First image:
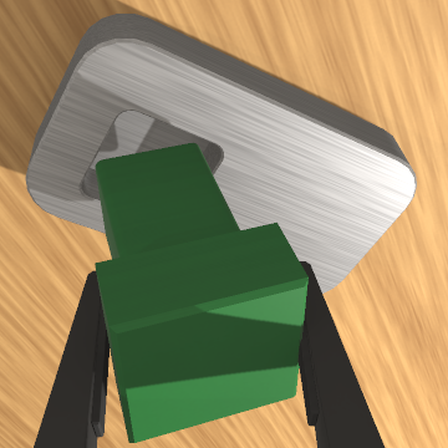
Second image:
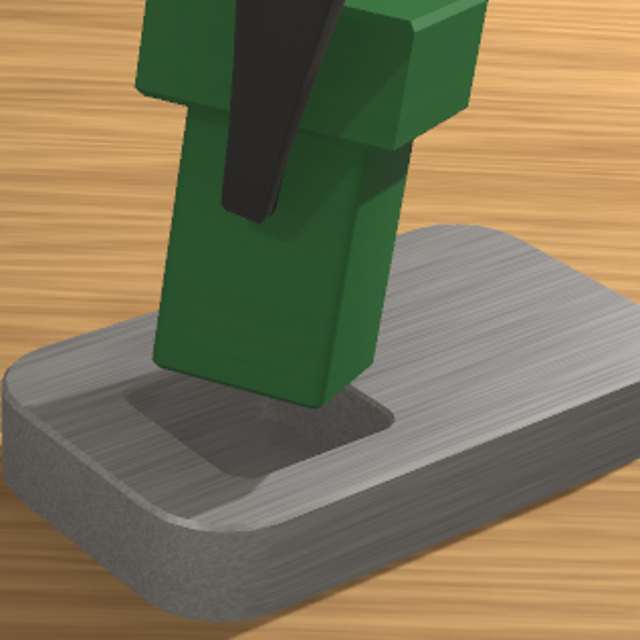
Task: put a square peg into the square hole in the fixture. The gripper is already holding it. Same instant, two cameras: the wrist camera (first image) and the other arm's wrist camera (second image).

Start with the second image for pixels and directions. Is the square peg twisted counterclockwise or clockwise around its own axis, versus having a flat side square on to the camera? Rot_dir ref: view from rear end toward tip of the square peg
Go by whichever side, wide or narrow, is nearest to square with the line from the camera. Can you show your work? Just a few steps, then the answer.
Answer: Across its tip, its midline runs from (185, 344) to (344, 386)
Square to the camera, that would run from (179, 351) to (348, 379)
So it's rolled about 17° clockwise
Answer: clockwise

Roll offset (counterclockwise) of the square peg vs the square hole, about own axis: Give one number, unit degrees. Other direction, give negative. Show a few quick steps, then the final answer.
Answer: Across its tip, its midline runs from (185, 344) to (344, 386)
Matched to the square hole, that would run from (212, 336) to (319, 395)
So it's rolled about 30° counterclockwise
Answer: 30

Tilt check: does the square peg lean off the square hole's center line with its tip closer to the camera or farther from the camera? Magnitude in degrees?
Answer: 10° closer

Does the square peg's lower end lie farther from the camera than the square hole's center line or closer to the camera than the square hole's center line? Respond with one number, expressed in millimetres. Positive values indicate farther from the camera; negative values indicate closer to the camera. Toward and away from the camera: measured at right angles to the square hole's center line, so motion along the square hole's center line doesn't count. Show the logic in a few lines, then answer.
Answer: The second image: tip at (264, 365), square hole at (259, 406)
The first image: tip at (150, 190), square hole at (151, 172)
Let g be the gap along the axis, d the offset away from the second image's camera, and s the offset to the right in the second image
s ≈ 0.4 mm
In the second image it looks 5.5 mm out along the axis: 0.86 g + 0.51 d = 5.5
In the first image it looks -0.2 mm across the axis (right is positive): 0.92 d + 0.39 s = -0.2
Solving: g = 6.6 mm, d = -0.4 mm
Answer: -0.4

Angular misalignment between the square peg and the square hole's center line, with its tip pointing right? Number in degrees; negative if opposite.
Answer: -6
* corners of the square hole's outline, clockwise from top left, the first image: (123, 107), (227, 150), (175, 229), (76, 193)
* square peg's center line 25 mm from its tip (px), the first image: (177, 263)
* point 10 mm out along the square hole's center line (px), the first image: (151, 197)
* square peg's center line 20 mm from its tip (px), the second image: (287, 222)
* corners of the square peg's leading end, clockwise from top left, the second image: (153, 365), (216, 323), (370, 364), (316, 410)
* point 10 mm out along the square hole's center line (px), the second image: (262, 341)
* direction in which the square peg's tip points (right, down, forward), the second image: [-0.17, 0.91, 0.38]
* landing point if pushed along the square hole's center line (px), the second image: (262, 407)
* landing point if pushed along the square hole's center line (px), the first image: (150, 174)
